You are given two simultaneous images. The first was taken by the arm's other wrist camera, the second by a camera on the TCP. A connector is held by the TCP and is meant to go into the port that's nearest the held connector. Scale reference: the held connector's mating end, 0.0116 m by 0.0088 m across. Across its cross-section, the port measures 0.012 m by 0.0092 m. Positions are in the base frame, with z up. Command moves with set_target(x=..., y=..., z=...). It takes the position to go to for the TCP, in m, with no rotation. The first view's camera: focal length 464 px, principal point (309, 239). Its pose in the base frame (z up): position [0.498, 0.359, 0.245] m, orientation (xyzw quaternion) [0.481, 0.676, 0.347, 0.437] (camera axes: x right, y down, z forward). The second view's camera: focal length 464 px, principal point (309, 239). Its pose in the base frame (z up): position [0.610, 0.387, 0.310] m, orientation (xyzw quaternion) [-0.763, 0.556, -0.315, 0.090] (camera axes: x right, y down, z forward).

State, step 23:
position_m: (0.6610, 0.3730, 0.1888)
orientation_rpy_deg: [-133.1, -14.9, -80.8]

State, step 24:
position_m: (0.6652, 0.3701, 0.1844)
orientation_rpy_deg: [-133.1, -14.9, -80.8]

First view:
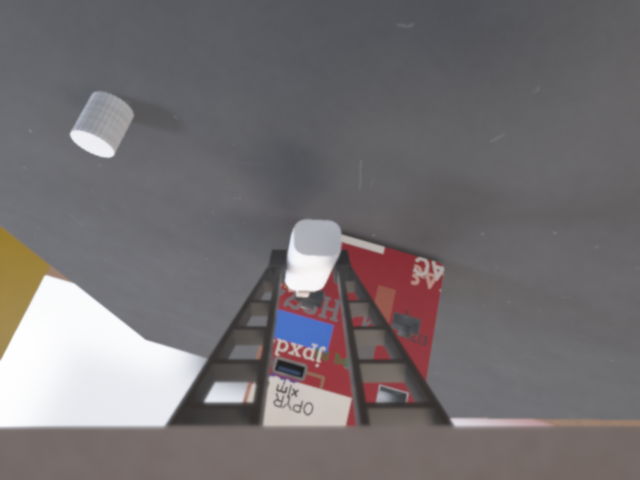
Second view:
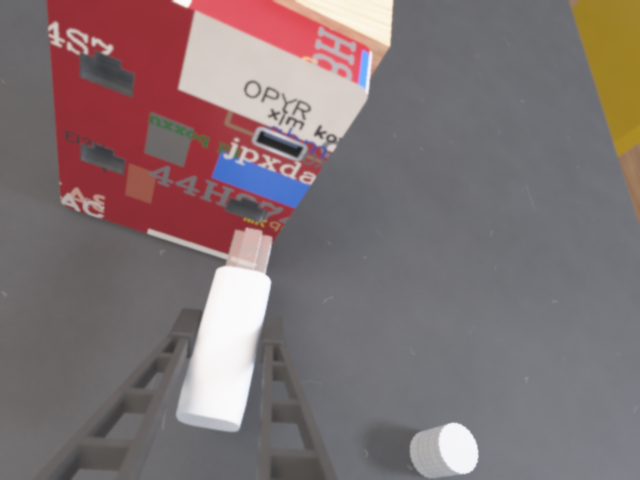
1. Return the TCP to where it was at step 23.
set_target(x=0.6610, y=0.3730, z=0.1888)
